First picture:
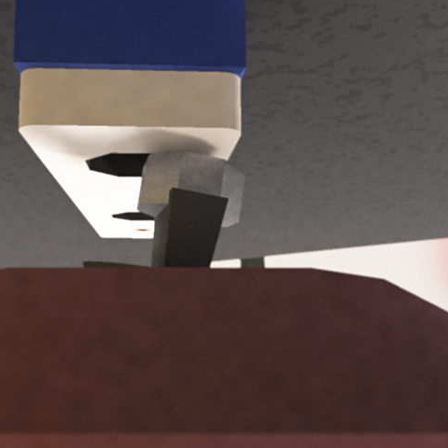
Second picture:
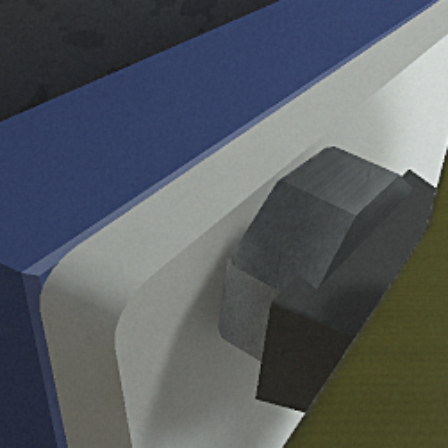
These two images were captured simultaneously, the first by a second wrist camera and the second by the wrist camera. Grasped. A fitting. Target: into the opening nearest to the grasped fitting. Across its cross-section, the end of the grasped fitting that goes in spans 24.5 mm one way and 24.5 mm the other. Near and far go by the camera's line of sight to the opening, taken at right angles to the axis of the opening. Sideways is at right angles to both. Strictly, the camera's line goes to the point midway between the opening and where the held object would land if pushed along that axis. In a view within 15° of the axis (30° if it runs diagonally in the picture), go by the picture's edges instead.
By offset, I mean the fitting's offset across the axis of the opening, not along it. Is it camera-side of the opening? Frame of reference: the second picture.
Yes.

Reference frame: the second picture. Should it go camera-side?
No.

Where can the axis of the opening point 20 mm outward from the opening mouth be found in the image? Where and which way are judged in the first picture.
(133, 239)

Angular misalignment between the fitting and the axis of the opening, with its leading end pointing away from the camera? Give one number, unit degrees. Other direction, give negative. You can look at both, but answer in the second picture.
-6.8

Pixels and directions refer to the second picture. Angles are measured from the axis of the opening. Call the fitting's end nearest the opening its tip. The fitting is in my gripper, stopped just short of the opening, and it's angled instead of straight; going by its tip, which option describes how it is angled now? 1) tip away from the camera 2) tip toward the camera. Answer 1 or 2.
2

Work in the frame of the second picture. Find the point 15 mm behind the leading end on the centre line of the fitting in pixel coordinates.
(378, 280)

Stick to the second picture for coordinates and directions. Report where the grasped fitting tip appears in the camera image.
(291, 236)

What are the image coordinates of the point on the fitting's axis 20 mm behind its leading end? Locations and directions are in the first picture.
(181, 244)

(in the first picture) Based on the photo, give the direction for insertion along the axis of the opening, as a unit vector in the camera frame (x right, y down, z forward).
[0.00, -0.99, 0.11]

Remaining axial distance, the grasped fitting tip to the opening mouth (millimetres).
2.6 mm

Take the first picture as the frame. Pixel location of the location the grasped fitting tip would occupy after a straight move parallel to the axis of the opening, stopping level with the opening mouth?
(193, 156)

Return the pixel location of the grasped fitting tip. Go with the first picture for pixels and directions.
(193, 166)

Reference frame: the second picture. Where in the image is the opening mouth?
(329, 267)

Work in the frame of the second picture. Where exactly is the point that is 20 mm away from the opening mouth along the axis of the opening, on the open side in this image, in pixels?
(433, 304)

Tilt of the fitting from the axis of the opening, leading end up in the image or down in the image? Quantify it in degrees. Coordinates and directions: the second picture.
up, 5.8°

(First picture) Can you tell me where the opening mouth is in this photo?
(133, 166)

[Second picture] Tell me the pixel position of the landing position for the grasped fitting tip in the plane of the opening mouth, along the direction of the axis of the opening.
(276, 231)

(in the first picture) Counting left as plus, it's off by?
-15.7 mm
